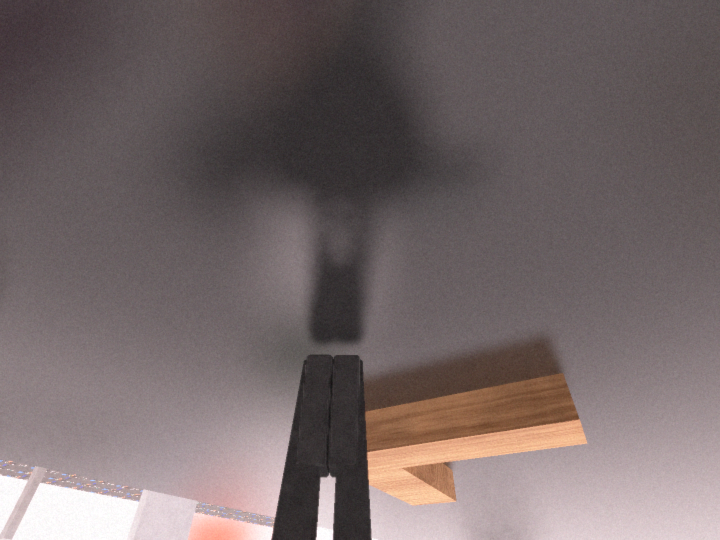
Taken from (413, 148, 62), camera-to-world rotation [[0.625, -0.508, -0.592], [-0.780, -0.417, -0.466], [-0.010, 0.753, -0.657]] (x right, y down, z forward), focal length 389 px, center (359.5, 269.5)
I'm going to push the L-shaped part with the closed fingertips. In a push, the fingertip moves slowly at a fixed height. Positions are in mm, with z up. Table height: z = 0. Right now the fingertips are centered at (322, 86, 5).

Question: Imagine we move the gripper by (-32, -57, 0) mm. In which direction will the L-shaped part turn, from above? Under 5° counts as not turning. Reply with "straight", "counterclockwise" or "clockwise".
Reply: straight
